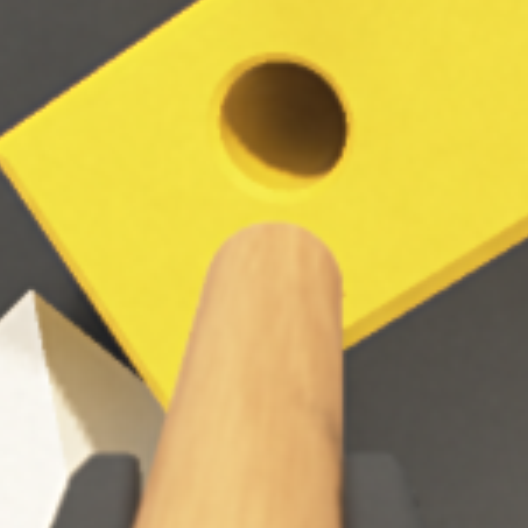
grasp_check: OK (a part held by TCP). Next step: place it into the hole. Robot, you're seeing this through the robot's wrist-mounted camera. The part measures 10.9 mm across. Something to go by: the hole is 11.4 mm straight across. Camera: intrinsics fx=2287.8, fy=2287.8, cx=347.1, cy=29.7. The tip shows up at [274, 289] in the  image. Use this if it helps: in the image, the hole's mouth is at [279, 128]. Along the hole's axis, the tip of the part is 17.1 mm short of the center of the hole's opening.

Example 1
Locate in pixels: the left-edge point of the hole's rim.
[215, 124]
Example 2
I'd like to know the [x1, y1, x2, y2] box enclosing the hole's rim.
[215, 62, 344, 193]
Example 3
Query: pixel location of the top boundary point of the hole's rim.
[279, 62]
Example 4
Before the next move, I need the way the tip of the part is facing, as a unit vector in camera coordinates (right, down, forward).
[0.00, -0.11, 0.99]
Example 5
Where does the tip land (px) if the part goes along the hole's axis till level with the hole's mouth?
[329, 233]
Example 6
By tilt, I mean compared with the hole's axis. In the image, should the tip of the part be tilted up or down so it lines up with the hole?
up
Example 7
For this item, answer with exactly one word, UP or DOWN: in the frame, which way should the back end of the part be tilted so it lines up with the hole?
DOWN
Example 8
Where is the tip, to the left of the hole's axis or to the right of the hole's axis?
Right
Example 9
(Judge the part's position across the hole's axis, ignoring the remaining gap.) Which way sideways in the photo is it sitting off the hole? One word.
right
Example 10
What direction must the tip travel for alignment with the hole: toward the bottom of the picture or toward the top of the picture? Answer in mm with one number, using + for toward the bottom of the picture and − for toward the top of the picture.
-9
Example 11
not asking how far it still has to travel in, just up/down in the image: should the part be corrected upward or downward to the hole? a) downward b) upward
b
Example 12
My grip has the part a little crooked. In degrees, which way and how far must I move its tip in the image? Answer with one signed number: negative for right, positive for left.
-14.2°
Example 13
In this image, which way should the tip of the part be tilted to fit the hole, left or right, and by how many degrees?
Right, 14.2 degrees
